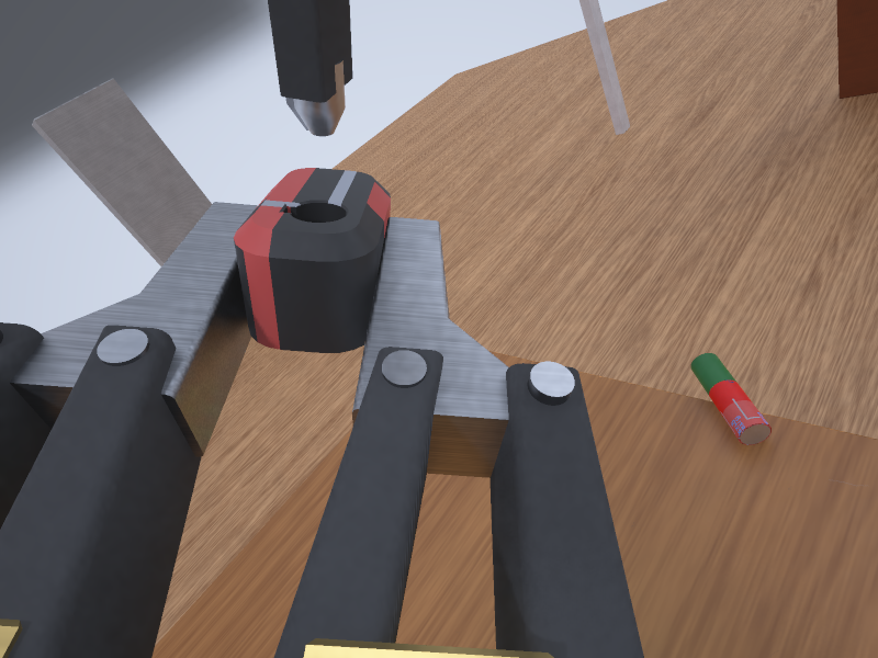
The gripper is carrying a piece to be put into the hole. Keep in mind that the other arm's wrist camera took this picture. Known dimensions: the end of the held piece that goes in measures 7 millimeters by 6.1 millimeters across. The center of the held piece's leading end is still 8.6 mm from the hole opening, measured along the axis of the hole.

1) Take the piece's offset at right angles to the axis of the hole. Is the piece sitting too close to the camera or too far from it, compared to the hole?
Too far
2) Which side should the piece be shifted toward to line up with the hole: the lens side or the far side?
the lens side
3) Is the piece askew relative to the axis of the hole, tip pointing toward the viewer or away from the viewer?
Away
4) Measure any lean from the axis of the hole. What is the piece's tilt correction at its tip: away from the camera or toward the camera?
The tip needs 8° toward the camera.
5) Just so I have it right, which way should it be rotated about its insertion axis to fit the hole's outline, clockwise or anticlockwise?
Anticlockwise
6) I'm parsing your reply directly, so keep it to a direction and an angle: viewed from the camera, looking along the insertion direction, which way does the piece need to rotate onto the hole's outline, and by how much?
counterclockwise 11°
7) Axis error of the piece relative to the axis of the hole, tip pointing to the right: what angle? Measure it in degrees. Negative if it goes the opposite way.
2
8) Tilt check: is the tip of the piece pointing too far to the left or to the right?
right
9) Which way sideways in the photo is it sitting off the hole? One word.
right
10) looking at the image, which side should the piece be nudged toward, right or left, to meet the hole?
left
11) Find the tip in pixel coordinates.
(322, 131)
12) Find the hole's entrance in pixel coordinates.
(319, 210)
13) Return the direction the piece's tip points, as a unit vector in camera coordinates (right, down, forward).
[-0.07, 0.72, 0.69]
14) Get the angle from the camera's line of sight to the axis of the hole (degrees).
68 degrees
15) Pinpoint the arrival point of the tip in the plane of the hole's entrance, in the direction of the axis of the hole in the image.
(325, 197)
